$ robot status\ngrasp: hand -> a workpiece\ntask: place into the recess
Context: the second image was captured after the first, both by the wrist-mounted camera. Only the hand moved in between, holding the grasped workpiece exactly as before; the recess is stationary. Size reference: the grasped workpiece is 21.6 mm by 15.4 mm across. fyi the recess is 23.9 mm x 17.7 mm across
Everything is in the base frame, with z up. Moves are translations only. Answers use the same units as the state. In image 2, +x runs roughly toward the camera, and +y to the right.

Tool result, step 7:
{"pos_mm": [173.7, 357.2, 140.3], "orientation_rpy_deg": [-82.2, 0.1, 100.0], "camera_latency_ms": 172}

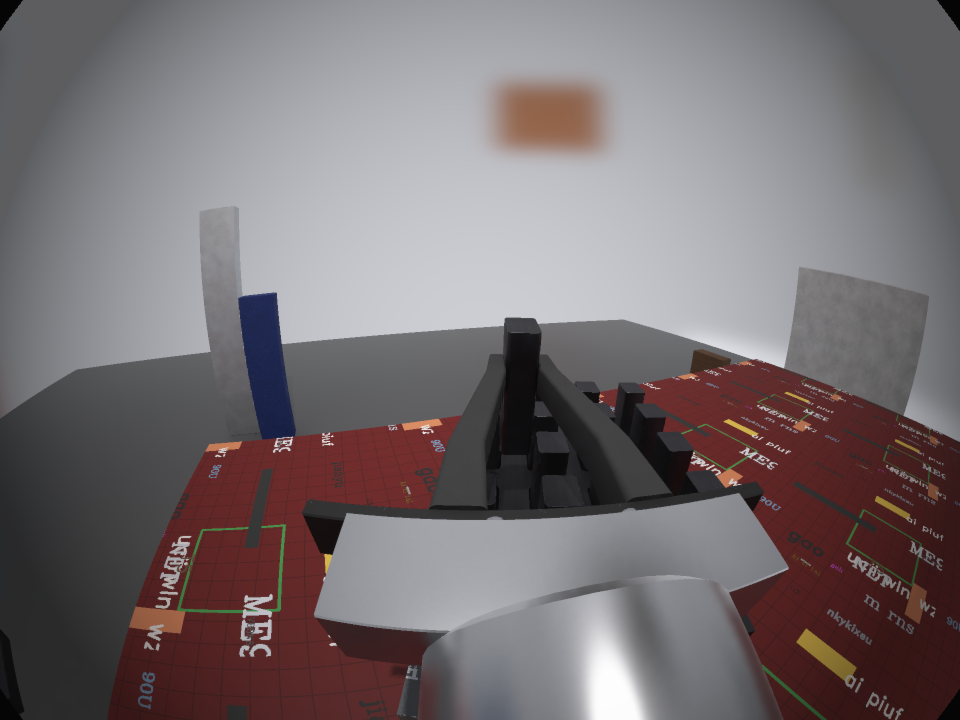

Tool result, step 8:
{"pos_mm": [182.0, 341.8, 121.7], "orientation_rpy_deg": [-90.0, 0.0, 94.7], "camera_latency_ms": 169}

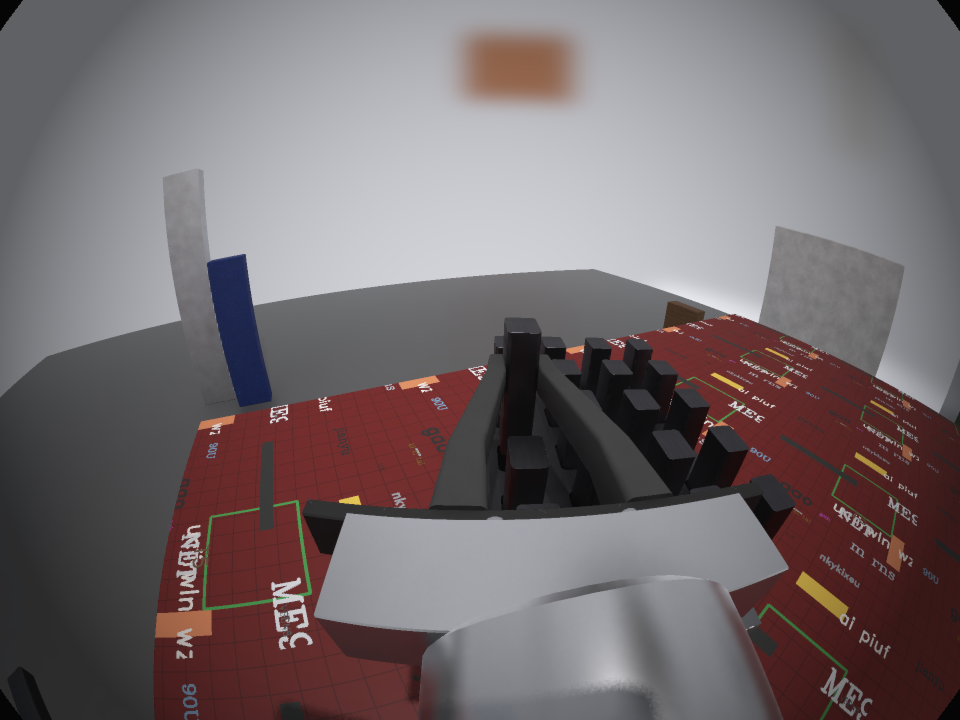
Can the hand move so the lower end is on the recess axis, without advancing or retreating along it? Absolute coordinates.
[183.0, 342.1, 121.7]
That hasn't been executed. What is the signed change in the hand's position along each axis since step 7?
[8.3, -15.4, -18.6]
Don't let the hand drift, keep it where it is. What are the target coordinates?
[182.0, 341.8, 121.7]
